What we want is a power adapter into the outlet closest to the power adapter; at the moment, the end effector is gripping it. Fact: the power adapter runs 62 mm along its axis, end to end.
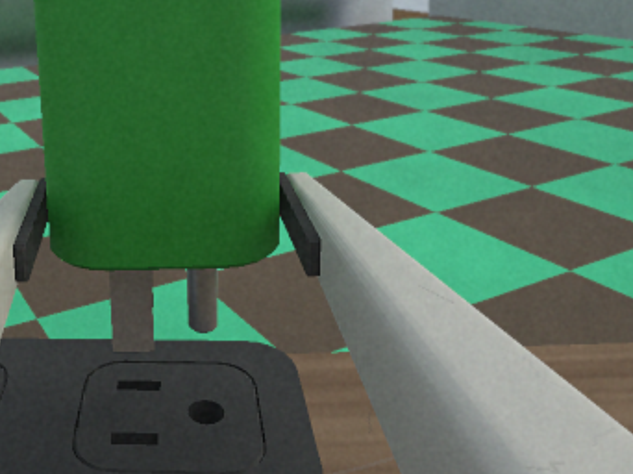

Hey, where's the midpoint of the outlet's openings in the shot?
x=168, y=411
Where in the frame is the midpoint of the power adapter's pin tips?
x=166, y=327
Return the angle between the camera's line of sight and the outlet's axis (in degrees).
53
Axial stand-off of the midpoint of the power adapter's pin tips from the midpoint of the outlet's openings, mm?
12 mm
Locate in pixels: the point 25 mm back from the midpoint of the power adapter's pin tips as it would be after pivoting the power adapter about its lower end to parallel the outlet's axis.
x=161, y=180
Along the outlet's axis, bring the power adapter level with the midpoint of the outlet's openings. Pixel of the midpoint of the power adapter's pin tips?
x=168, y=394
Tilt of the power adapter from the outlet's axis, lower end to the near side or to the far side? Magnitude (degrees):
0°
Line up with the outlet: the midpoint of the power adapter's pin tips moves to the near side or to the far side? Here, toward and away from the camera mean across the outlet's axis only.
near side
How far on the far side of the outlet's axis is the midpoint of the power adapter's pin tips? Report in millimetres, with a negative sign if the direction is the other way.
+4
